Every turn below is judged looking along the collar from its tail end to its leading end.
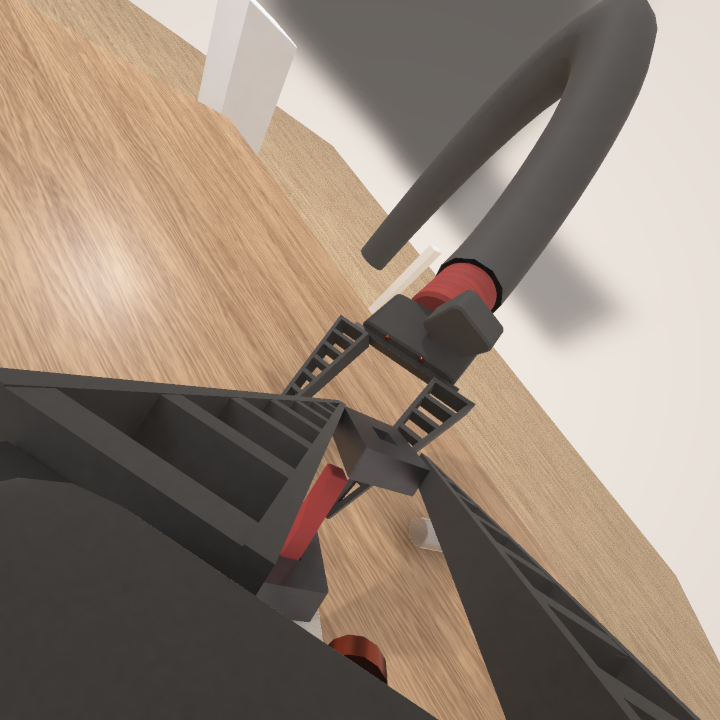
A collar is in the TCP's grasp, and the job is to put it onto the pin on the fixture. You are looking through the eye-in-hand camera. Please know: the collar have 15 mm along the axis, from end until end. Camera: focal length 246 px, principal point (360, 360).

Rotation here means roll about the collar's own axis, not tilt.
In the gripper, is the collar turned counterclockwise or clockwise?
counterclockwise

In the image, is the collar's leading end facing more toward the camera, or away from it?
away

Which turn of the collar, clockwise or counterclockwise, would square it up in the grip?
clockwise
